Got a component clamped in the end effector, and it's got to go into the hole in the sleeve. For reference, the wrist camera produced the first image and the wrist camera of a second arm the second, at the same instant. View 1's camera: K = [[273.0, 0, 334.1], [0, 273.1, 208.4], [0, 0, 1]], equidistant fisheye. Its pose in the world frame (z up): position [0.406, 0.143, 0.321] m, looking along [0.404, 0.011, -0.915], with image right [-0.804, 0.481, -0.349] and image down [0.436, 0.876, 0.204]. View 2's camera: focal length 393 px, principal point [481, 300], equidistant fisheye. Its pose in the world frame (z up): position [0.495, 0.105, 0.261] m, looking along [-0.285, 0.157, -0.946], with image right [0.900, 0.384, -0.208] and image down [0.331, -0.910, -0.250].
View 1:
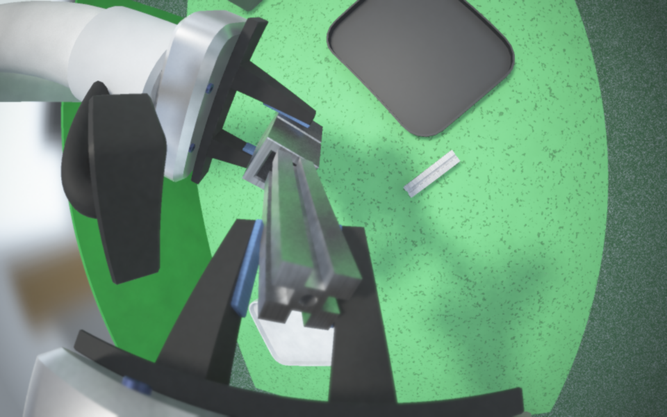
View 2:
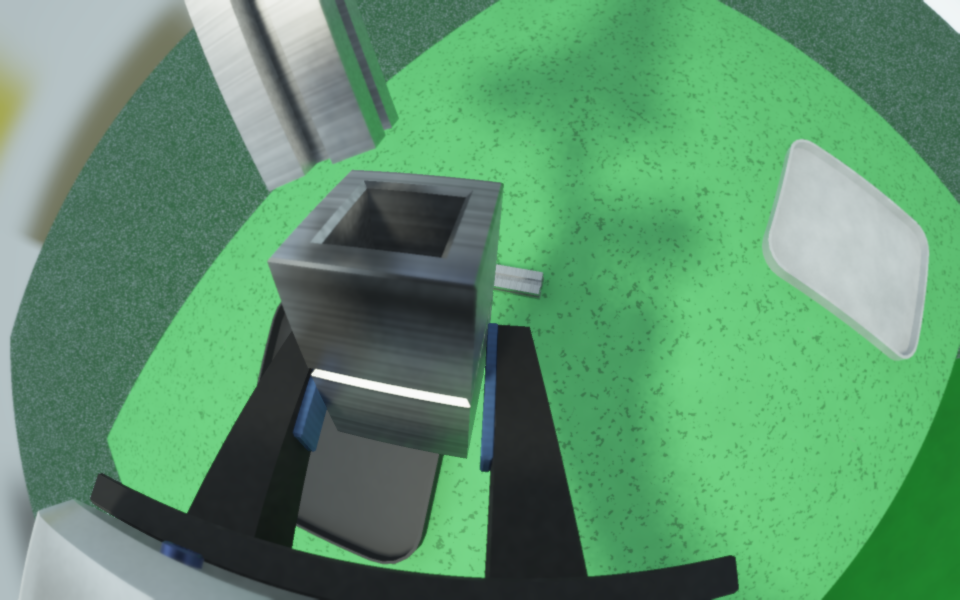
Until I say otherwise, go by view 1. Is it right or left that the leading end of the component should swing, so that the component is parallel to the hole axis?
right
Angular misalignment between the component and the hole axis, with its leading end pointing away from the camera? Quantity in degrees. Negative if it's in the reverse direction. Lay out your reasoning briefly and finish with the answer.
Leading end at [288, 172]
50 mm back along its center line: [298, 242]
If it were straight, that would be at [265, 279]
The difference has a component of 34.5 px toward the camera
At about 2.27 px/mm, that's 34.5 / 2.27 = 15.2 mm
Its rear end leans asin(15.2 / 50) = 18° that way, so its leading end points away from the camera
Final answer: 18
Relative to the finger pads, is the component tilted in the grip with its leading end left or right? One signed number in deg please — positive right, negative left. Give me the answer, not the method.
-15
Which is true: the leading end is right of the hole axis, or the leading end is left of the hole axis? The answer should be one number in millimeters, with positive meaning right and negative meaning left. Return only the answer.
3.9
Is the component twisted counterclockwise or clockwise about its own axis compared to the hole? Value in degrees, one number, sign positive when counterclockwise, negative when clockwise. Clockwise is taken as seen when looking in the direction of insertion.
10
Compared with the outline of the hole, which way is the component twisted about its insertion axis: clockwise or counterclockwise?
It's twisted counterclockwise.
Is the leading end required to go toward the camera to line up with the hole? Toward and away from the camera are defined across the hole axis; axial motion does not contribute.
no
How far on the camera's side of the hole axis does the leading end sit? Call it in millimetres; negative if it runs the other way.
7.7
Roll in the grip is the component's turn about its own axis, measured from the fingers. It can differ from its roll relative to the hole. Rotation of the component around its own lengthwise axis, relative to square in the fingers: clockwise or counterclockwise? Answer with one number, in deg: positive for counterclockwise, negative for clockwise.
-23
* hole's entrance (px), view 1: [278, 173]
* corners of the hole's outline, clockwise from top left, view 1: [271, 152], [302, 170], [285, 192], [255, 176]
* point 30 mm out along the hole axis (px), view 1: [265, 221]
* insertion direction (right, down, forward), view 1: [0.00, -0.67, 0.74]
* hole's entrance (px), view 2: [397, 212]
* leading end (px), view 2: [337, 150]
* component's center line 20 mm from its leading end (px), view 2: [281, 15]
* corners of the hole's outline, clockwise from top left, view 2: [366, 183], [466, 191], [440, 253], [319, 238]
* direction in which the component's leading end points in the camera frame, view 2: [0.27, 0.75, 0.61]
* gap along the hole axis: 8.0 mm
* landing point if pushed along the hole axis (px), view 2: [344, 202]
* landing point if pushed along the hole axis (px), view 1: [291, 161]
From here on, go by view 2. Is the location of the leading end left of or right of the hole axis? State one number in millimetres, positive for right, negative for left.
-7.1
